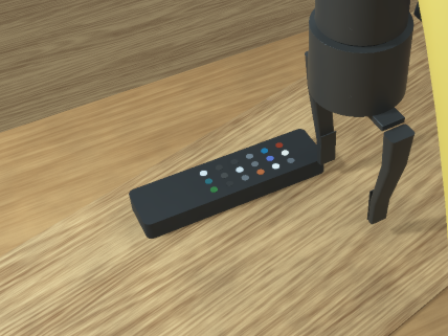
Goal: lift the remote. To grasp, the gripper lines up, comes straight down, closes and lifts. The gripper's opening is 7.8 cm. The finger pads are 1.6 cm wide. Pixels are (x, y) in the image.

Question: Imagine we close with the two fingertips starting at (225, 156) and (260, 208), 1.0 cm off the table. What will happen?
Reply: It's held firmly, and lifts cleanly.
